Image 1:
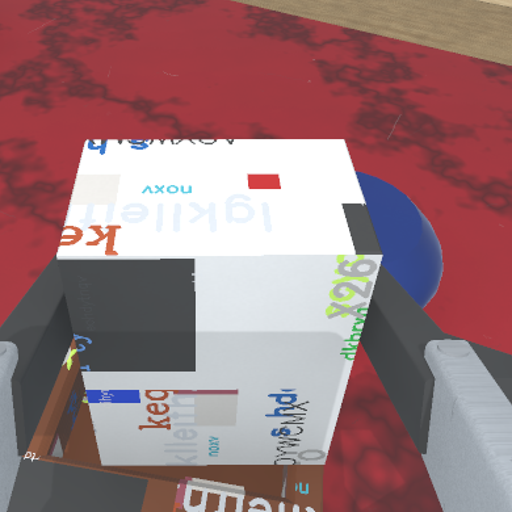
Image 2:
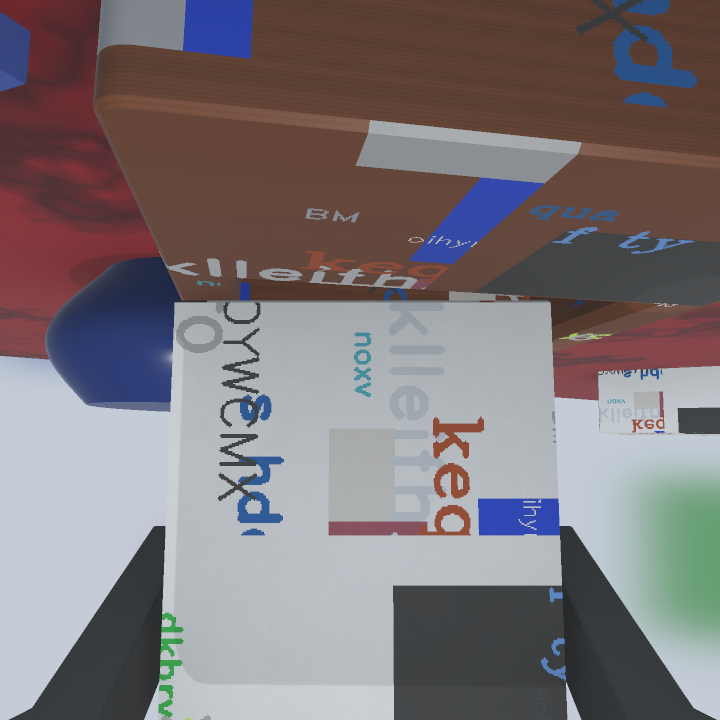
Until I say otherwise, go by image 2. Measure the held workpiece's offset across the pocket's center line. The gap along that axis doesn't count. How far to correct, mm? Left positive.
-9 mm
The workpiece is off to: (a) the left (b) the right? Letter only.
a
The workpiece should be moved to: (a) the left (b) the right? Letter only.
b
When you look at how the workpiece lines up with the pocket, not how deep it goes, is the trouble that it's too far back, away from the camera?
No
